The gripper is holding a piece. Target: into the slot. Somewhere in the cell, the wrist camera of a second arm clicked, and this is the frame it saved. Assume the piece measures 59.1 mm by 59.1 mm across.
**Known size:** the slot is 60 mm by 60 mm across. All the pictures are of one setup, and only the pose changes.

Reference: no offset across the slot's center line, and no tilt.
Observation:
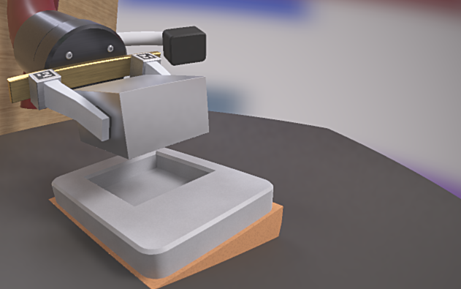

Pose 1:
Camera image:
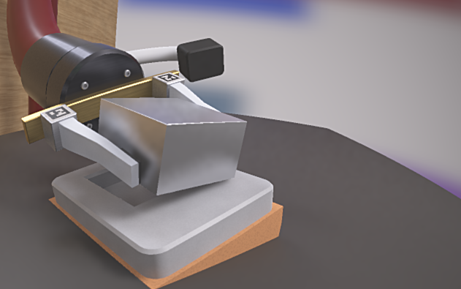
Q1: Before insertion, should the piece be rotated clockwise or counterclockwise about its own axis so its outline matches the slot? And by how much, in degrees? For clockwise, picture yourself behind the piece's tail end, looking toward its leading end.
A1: 0°
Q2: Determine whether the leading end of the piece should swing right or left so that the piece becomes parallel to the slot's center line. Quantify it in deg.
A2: right, 13°
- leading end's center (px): (164, 165)
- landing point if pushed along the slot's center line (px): (166, 183)

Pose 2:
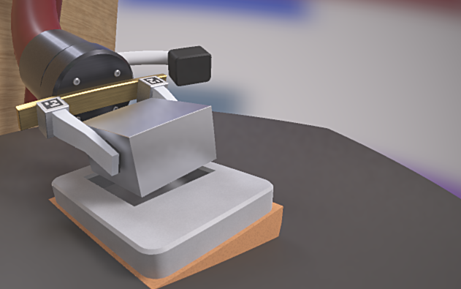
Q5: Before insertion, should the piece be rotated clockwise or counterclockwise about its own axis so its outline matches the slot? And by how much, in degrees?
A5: 0°
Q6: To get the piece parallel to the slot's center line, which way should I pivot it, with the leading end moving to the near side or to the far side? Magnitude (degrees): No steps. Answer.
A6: near side, 3°
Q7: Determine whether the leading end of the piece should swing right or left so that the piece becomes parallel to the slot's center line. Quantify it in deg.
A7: left, 3°
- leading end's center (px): (151, 164)
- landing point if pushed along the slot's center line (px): (152, 173)

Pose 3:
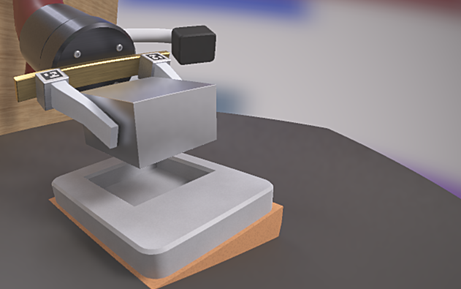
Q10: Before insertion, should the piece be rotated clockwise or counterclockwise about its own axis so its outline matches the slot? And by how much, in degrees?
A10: clockwise, 2°
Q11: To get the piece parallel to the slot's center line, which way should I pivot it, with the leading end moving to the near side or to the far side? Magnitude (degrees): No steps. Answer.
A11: near side, 3°
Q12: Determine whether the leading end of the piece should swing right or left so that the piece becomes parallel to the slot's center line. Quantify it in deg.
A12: right, 2°
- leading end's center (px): (149, 141)
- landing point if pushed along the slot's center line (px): (153, 174)

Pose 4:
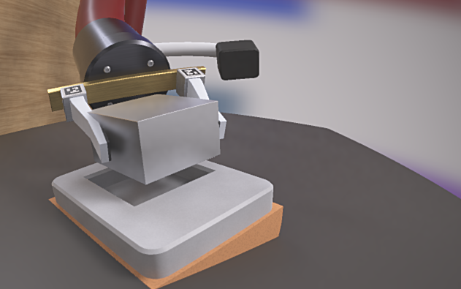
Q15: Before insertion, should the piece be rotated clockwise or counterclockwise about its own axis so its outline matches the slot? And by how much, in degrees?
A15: 0°
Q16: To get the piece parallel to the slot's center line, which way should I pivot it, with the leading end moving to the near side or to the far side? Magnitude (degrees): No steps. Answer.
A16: 0°
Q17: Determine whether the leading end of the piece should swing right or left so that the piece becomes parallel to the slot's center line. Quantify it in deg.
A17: 0°
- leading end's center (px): (155, 157)
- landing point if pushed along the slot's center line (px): (157, 171)

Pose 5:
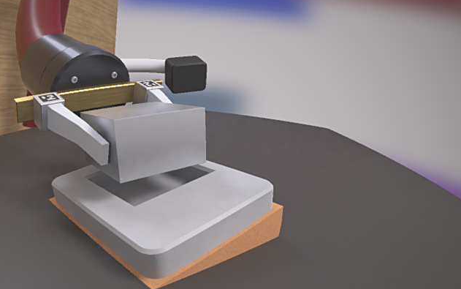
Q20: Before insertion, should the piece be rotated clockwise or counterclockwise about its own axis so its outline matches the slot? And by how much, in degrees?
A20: counterclockwise, 7°
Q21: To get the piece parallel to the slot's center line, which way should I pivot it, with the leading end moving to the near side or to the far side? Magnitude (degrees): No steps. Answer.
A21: far side, 4°
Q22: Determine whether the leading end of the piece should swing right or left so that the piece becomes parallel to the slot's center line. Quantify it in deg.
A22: right, 3°
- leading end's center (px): (142, 161)
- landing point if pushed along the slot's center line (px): (144, 171)

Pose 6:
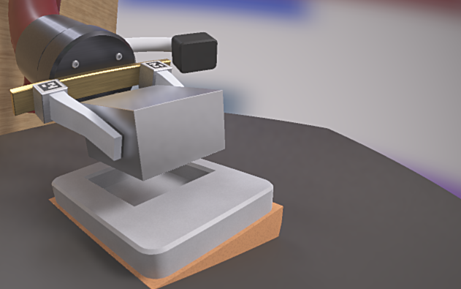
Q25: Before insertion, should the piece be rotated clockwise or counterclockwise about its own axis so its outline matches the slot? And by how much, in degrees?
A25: 0°
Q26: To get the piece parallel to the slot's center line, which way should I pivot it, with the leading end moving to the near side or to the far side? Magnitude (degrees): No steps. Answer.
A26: 0°
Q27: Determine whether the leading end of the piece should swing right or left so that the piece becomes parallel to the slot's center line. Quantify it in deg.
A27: 0°
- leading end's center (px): (154, 152)
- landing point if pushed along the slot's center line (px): (157, 180)

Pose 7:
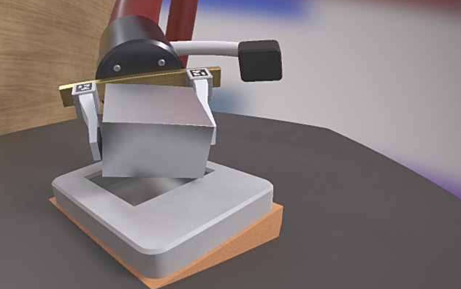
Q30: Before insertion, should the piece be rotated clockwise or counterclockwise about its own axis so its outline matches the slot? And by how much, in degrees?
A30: counterclockwise, 32°
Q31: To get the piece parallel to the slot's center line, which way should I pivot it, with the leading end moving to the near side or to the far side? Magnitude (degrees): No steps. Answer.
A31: near side, 13°
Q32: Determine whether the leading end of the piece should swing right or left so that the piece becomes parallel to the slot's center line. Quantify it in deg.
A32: right, 10°
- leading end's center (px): (149, 150)
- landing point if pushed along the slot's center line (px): (151, 171)
